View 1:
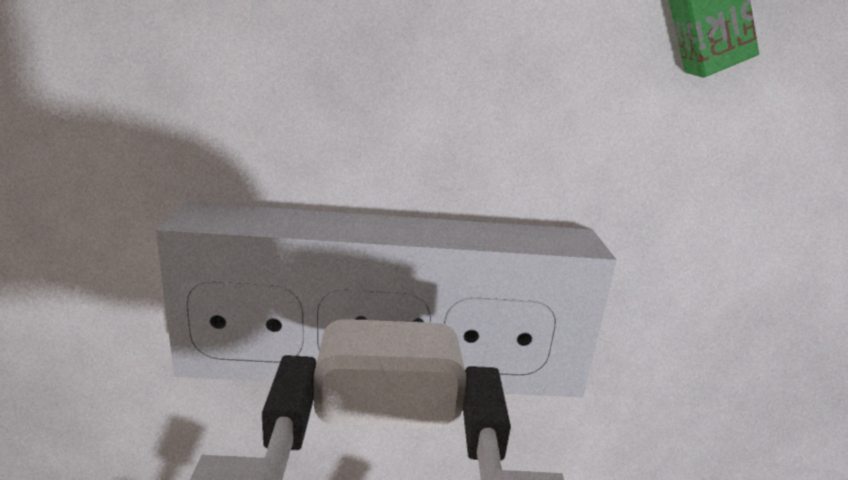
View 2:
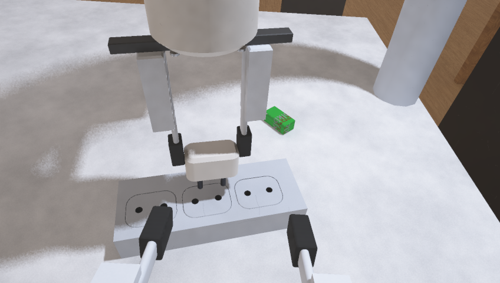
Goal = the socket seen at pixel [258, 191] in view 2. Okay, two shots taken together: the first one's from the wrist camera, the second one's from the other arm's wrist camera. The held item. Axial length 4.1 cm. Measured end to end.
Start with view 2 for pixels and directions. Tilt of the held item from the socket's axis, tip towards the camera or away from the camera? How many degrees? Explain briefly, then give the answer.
If it were straight, the held item would be seen about 38° from end-on
It's seen about 42° from end-on
Its rear end leans 42 - 38 = 4° away from the camera, so its tip points towards the camera
Final answer: 4 degrees towards
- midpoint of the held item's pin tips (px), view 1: (389, 321)
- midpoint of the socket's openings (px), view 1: (497, 337)
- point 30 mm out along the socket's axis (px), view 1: (512, 393)
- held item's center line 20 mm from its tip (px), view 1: (389, 354)
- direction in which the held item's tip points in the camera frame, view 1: [-0.06, -0.35, 0.93]
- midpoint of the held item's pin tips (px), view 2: (211, 186)
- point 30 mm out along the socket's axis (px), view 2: (261, 168)
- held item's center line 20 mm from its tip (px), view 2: (211, 168)
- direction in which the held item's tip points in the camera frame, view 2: [-0.07, 0.77, 0.64]
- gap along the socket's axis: 6.4 mm
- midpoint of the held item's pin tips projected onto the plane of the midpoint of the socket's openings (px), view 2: (212, 190)
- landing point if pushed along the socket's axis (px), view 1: (390, 311)

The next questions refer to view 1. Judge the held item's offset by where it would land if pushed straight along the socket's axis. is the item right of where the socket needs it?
no

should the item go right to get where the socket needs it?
yes
